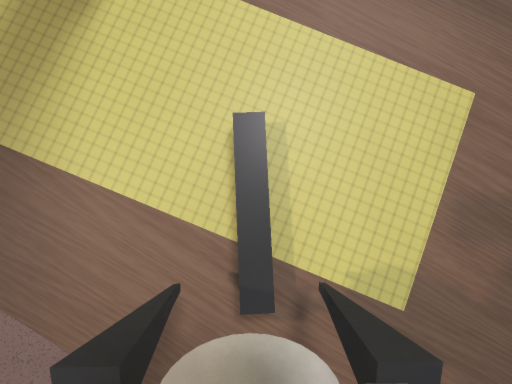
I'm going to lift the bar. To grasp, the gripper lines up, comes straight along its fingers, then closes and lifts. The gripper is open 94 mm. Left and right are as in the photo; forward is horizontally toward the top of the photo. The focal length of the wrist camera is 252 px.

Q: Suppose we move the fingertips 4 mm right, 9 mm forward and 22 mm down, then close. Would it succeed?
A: Yes

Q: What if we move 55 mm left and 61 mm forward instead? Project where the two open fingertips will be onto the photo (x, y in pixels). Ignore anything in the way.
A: [103, 197] and [239, 197]

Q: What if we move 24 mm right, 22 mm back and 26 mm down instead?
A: [220, 306] and [341, 305]

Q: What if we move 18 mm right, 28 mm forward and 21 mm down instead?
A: [212, 242] and [332, 241]

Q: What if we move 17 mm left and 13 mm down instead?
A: [162, 282] and [290, 281]
